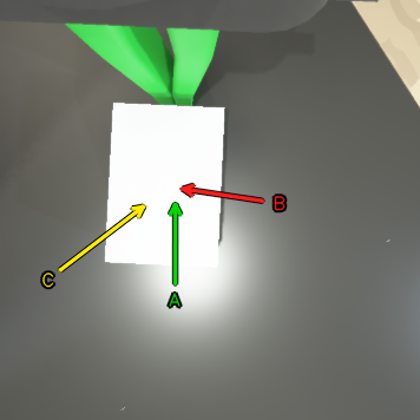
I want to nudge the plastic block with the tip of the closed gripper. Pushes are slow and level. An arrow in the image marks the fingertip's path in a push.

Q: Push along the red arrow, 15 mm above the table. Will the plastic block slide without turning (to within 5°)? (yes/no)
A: yes

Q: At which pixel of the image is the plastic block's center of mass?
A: [170, 186]

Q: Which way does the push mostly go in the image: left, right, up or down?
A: left

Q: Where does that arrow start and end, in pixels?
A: From [262, 200] to [183, 188]
